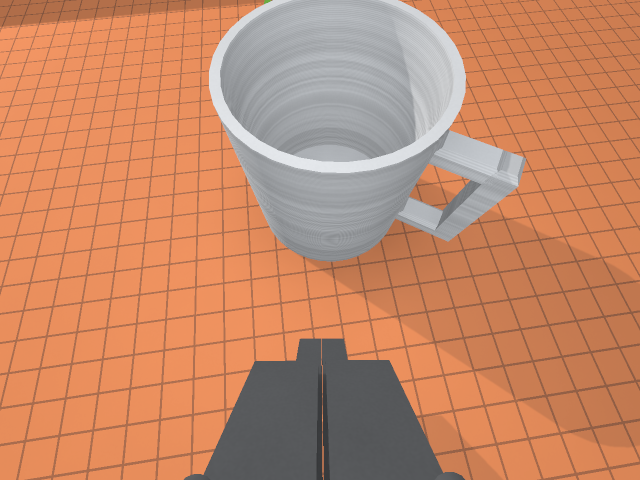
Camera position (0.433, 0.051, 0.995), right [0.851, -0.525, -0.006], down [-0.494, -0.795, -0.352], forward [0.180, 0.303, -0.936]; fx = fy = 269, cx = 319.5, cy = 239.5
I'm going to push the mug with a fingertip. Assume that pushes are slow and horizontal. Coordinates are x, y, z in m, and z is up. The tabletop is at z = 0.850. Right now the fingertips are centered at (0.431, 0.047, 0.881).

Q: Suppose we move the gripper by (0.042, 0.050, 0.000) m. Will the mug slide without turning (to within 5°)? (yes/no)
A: yes

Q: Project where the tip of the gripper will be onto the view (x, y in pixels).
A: (342, 205)
